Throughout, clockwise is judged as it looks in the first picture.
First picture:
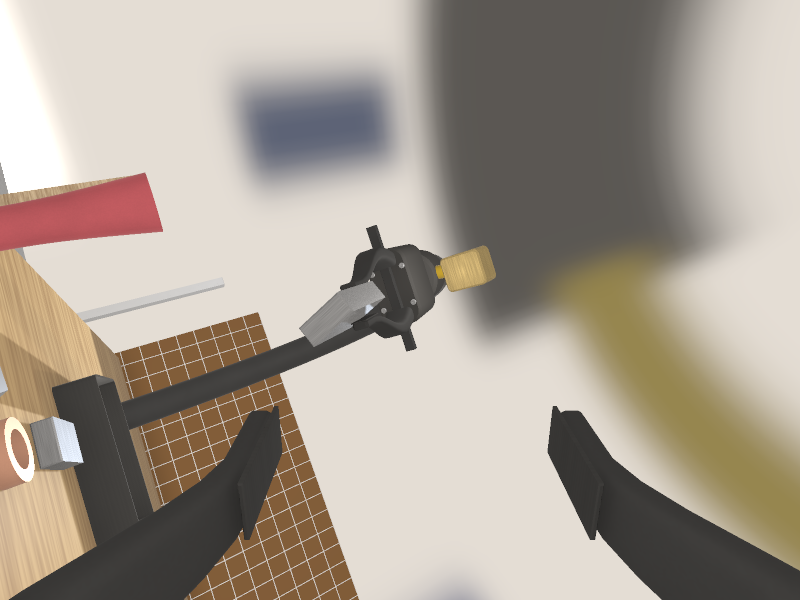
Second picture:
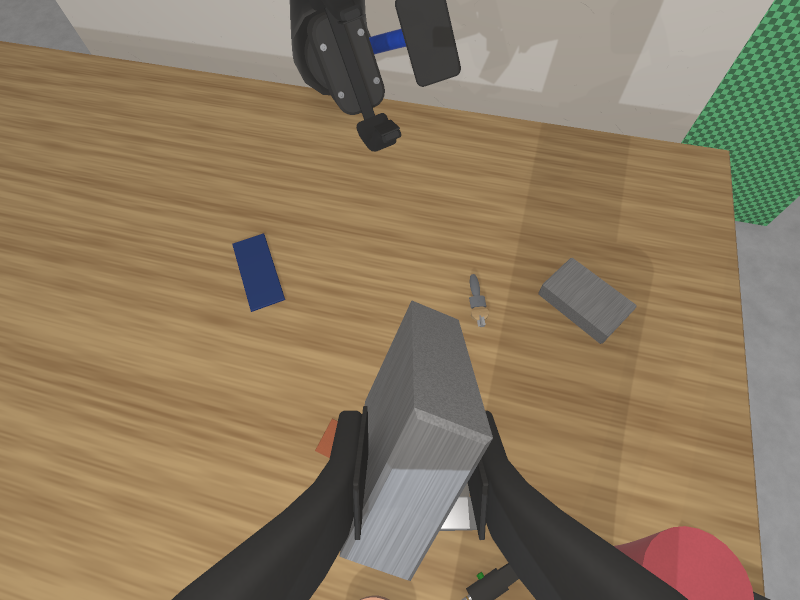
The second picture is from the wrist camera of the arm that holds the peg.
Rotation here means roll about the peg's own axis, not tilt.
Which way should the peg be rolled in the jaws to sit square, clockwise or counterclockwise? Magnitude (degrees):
Clockwise, 23.1 degrees
